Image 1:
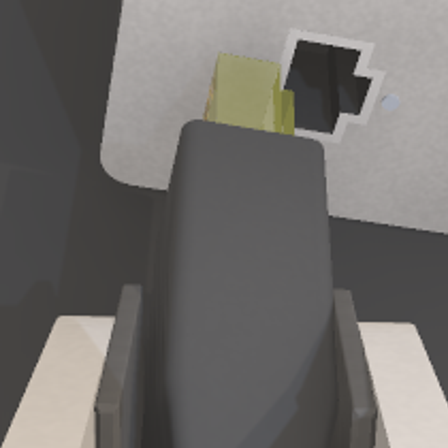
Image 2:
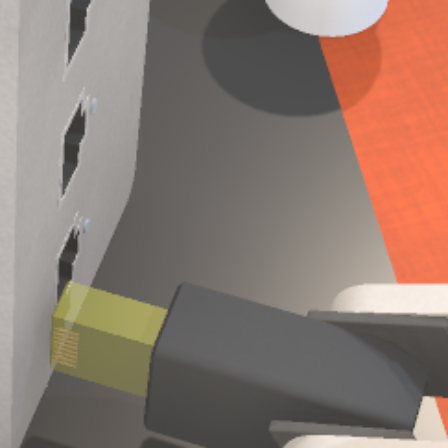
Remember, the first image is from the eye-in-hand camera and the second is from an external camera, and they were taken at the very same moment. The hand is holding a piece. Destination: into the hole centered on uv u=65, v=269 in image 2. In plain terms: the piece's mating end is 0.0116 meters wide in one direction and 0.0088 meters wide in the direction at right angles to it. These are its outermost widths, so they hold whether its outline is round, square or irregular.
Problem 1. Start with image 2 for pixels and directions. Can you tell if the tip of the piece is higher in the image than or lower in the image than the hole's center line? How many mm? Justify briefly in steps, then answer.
Leading end at (57, 324), hole at (65, 269)
Gap along the axis ≈ 1.9 mm
Pushed straight in, it lands at (45, 321)
Its miss has a component of 55.3 px toward the bottom of the picture
Scale that way ≈ 7.28 px/mm
Offset = 55.3 / 7.28 = 7.6 mm
Final answer: Lower, 7.6 mm
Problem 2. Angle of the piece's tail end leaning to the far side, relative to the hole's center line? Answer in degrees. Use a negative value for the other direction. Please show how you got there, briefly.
If it were straight, the piece would be seen about 79° from end-on
It's seen about 79° from end-on
Its tail end leans 79 - 79 = 0°
Final answer: 0
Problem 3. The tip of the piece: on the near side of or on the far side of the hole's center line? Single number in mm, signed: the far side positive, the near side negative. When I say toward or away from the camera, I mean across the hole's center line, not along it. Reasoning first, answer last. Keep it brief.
Image 2: leading end at (57, 324), hole at (65, 269)
Image 1: leading end at (238, 99), hole at (315, 88)
Let g be the gap along the axis, d the offset away from image 2's camera, and s the offset downward in image 2
s ≈ 7.6 mm
In image 2 it looks 1.1 mm out along the axis: 0.98 g + 0.19 d = 1.1
In image 1 it looks 0.6 mm out along the axis: 0.62 g + 0.73 d + 0.28 s = 0.6
Solving: g = 1.8 mm, d = -3.6 mm
Final answer: -3.6
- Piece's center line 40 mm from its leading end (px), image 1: (233, 402)
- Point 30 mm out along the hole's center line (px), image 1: (328, 295)
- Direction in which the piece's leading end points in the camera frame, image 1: [-0.01, -0.72, 0.69]
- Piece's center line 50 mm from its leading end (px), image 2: (407, 428)
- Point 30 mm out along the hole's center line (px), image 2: (271, 329)
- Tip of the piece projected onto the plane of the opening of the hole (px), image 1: (238, 88)
